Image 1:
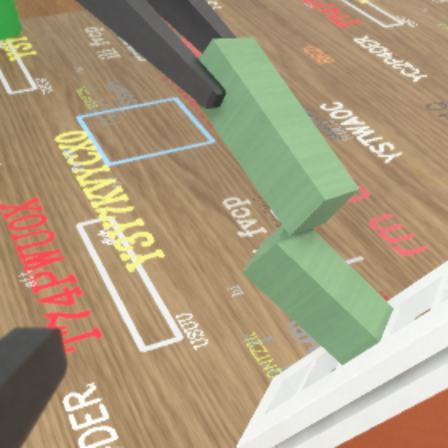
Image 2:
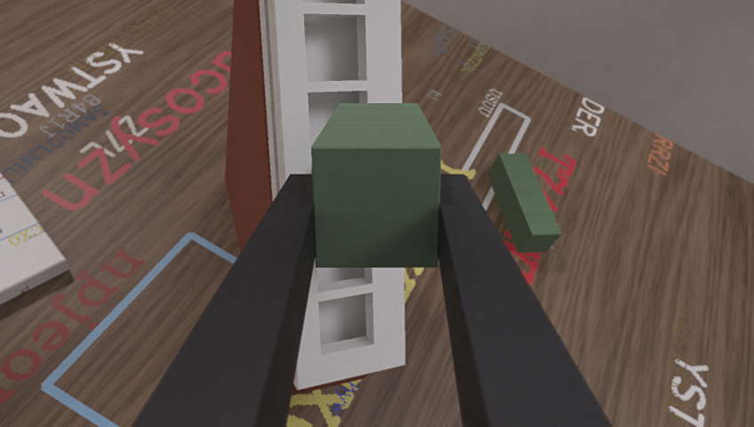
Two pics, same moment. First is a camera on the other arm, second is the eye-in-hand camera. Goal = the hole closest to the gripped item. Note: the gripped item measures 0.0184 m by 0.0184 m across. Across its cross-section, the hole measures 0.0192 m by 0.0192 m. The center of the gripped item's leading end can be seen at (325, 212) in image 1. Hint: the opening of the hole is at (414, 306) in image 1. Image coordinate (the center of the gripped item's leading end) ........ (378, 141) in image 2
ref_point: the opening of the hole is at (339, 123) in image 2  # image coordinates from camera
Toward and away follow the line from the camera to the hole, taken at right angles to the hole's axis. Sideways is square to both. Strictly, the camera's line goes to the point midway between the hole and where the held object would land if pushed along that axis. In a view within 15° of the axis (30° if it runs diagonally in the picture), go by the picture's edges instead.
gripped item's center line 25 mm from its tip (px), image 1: (278, 146)
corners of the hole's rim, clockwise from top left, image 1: (400, 302), (443, 274), (430, 310), (386, 338)
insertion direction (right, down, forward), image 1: [0.70, 0.64, 0.31]
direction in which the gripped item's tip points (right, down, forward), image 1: [0.57, 0.82, -0.02]
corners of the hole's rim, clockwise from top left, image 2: (307, 92), (367, 90), (369, 151), (310, 156)
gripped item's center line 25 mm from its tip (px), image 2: (378, 162)
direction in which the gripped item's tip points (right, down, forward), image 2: [0.00, -0.29, 0.96]
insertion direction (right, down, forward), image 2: [-0.39, -0.21, 0.90]
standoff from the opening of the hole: 40.6 mm
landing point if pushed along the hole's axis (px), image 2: (327, 129)
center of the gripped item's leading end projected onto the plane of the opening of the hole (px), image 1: (413, 301)

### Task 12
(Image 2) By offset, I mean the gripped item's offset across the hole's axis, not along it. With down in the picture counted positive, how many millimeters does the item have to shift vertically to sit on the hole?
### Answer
-2.6 mm

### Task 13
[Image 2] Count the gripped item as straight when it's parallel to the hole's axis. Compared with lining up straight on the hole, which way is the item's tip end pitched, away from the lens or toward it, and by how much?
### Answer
Away from the lens, 21.6°

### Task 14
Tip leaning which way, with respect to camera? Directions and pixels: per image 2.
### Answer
Away from the camera.

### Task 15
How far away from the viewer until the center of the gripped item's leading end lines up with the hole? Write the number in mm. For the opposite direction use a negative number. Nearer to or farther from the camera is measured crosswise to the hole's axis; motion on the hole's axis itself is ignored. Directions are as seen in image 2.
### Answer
3.3

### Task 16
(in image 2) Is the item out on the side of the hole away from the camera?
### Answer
No

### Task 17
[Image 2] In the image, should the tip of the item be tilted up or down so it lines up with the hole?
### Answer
down

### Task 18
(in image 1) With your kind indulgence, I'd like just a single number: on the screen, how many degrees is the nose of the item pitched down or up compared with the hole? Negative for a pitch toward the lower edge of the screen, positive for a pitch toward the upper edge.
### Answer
-10.0°

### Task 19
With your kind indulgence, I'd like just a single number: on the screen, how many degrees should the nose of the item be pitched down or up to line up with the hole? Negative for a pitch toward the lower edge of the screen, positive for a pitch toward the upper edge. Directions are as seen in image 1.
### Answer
+10.0°

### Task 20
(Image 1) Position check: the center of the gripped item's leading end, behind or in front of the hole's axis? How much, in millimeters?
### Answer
4.1 mm behind

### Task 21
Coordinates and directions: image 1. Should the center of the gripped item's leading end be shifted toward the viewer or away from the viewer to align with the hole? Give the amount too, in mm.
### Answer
4.1 mm toward
